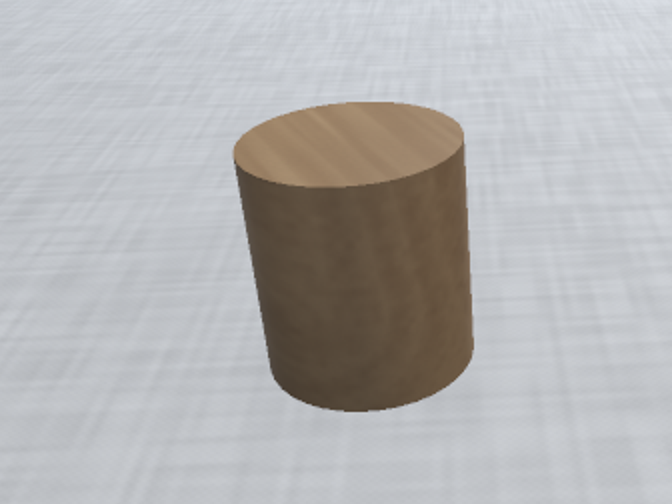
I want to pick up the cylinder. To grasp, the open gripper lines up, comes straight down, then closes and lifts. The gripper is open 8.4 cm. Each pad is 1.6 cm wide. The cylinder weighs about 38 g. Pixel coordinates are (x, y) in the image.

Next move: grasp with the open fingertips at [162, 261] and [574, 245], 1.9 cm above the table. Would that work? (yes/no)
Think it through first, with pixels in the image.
Way in: clear.
The fingers overlap it by 2.8 cm from their tips.
Width at the pads: 4.1 cm
Once gripped, the pads press on it head-on.
Weight: about 38 g
Center of mass: [362, 251], 0.8 cm horizontally from the middle of where it's gripped
The pads can hold that.
Answer: yes
